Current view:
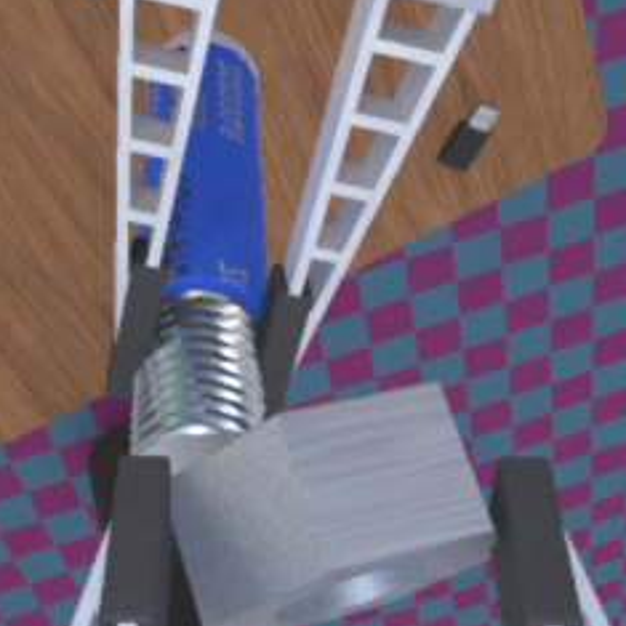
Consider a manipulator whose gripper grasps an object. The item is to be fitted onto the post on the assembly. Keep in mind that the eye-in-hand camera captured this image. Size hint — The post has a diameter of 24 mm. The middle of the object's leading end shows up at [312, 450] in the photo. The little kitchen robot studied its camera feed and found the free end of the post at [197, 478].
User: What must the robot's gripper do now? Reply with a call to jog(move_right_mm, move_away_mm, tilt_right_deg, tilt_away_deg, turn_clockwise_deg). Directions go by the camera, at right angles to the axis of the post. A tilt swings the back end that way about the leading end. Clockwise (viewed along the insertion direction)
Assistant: jog(-17.6, 32.0, -16, -29, 0)
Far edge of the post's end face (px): [200, 521]
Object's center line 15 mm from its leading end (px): [347, 552]
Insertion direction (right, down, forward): [-0.02, -0.70, 0.71]
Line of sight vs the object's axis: 75°
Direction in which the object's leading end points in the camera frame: [-0.29, -0.92, 0.27]
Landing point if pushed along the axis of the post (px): [302, 329]
